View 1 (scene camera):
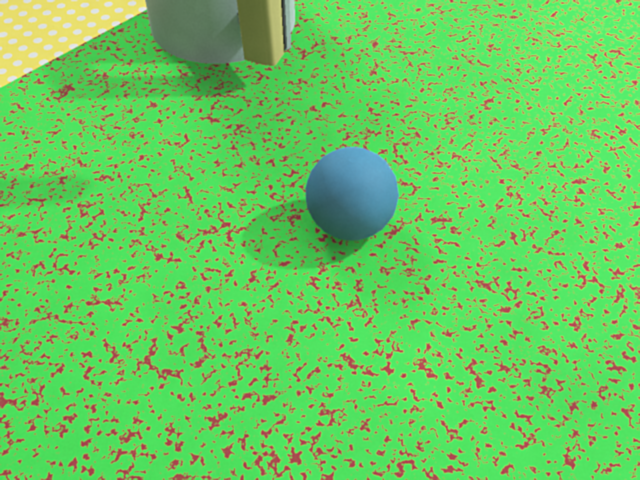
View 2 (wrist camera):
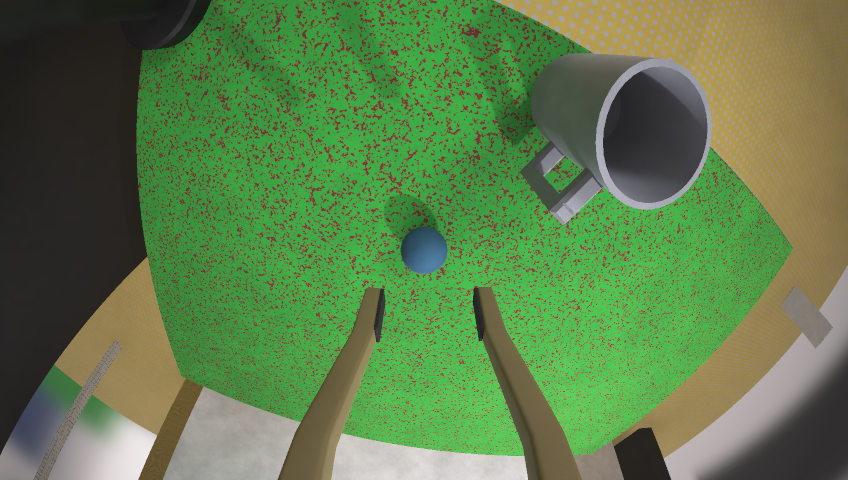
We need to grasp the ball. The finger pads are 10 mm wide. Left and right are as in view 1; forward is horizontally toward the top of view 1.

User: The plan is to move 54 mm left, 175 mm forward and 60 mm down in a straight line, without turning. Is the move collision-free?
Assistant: No
